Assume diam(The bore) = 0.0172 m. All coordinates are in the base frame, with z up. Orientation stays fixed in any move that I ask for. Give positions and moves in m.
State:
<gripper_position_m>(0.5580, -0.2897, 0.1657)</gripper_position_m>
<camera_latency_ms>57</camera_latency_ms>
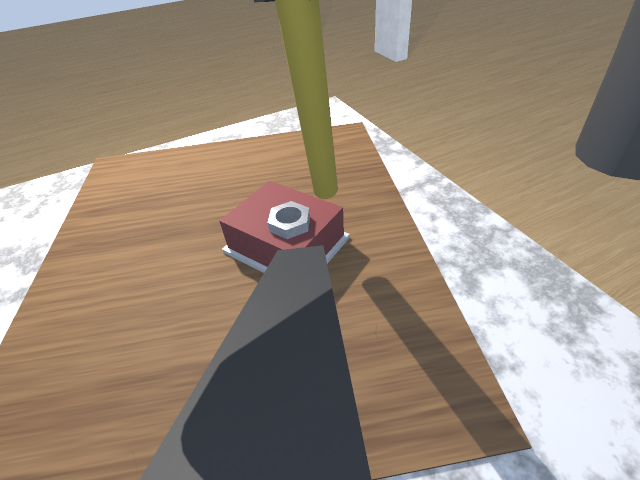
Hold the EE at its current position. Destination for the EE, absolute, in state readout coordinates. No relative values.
(0.5580, -0.2897, 0.1657)
